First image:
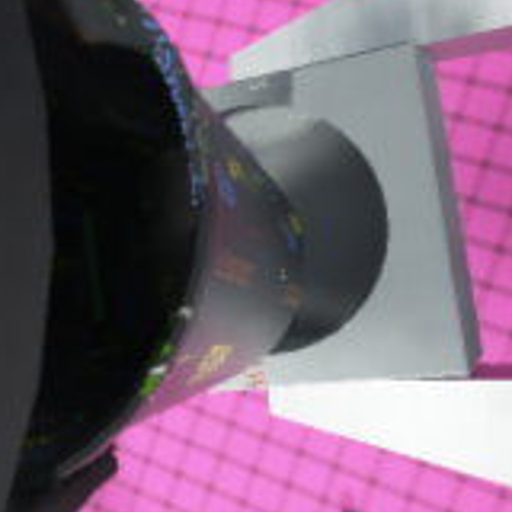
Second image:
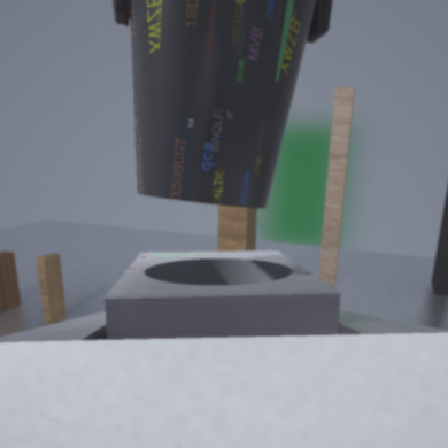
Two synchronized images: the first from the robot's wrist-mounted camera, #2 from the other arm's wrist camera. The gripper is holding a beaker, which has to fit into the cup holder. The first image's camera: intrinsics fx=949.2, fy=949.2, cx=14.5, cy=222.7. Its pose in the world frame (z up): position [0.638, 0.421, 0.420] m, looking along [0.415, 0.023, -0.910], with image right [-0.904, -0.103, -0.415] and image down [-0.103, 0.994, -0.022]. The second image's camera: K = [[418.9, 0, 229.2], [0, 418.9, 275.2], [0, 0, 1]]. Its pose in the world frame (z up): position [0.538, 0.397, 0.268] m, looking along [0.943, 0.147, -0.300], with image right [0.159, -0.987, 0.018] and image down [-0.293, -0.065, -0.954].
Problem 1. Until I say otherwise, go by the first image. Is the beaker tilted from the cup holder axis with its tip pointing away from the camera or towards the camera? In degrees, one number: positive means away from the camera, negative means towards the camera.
+1
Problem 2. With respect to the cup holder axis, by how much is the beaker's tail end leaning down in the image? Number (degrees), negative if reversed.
-7
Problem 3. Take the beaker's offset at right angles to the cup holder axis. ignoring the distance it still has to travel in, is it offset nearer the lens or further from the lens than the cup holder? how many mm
further from the lens, 7.6 mm
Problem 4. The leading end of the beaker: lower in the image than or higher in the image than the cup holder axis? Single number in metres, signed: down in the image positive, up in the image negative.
+0.0056
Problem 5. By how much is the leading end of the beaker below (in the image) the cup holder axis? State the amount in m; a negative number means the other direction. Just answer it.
+0.0056
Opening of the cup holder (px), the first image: [255, 229]
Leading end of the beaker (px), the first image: [180, 264]
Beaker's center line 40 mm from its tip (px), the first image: [84, 243]
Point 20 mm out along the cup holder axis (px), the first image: [224, 230]
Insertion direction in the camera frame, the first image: [0.51, 0.00, 0.86]
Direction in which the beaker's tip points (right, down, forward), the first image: [0.50, 0.11, 0.86]
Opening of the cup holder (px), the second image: [218, 269]
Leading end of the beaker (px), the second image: [202, 200]
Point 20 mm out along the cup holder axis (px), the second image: [218, 210]
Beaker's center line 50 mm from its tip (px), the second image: [217, 45]
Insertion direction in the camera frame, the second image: [0.00, 0.98, 0.20]
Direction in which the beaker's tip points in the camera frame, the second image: [-0.11, 0.97, 0.20]
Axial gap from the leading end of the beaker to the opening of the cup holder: 0.0231 m
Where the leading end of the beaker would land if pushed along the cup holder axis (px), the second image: [203, 265]
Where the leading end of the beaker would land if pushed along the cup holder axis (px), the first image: [221, 259]
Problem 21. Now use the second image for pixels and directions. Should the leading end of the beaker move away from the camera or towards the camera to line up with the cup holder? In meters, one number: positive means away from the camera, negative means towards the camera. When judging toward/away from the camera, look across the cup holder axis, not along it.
-0.0077
